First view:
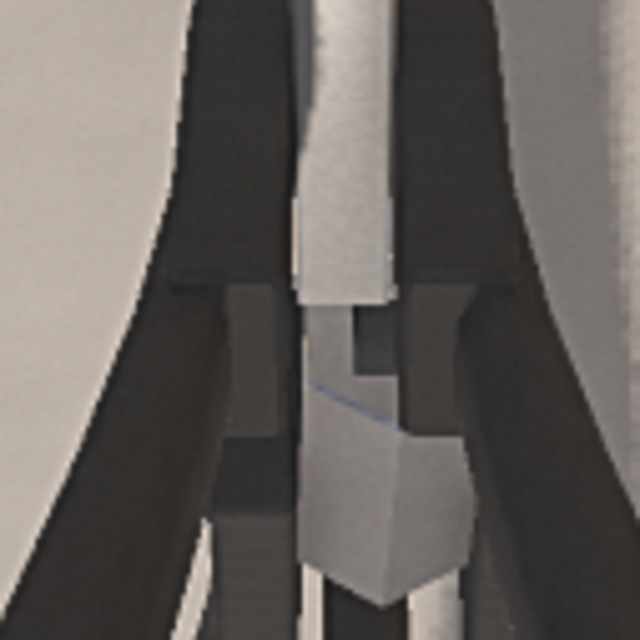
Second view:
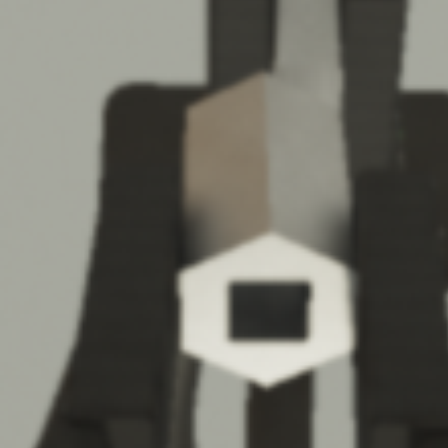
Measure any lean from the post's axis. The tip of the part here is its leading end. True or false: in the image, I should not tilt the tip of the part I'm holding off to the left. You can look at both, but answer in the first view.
False
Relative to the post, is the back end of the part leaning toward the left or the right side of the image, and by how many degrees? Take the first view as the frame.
Toward the left side, 2 degrees
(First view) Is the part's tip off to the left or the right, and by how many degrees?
The right, 2°
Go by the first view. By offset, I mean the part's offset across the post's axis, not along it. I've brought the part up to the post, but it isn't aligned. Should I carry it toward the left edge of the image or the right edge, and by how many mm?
The left edge, 4 mm
